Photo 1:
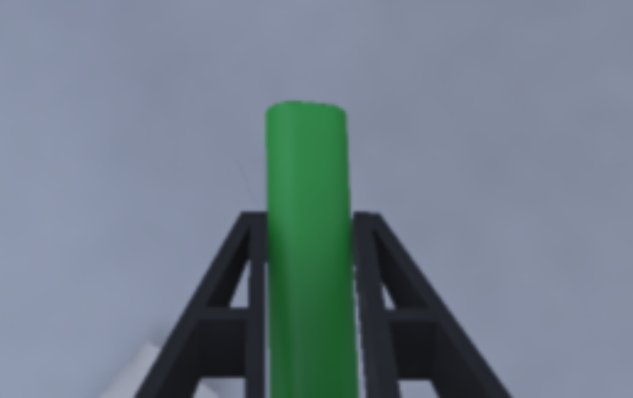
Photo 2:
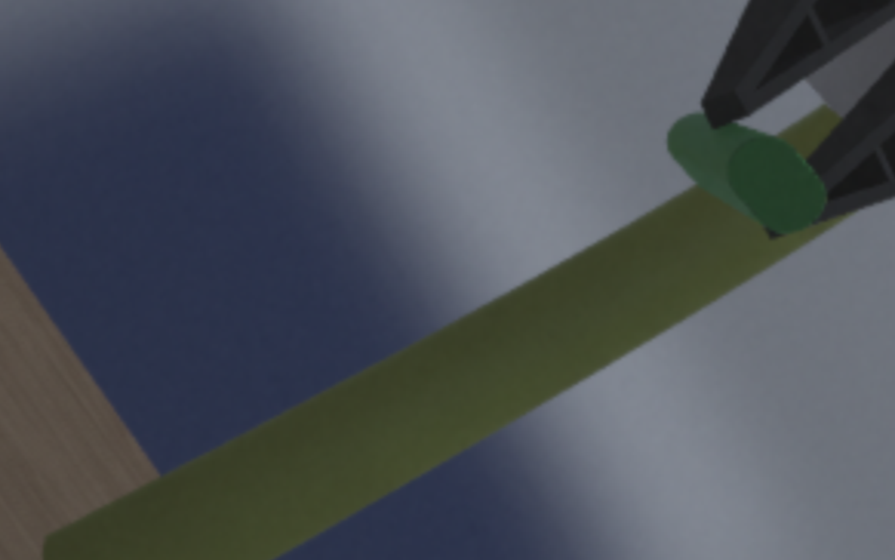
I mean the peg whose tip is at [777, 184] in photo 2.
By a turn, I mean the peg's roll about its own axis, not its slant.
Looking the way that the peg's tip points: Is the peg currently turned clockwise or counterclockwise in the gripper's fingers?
clockwise
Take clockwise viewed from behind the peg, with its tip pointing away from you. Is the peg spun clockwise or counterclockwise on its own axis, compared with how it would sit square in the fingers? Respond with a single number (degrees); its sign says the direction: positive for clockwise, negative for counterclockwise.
13
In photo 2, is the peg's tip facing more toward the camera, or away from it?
toward
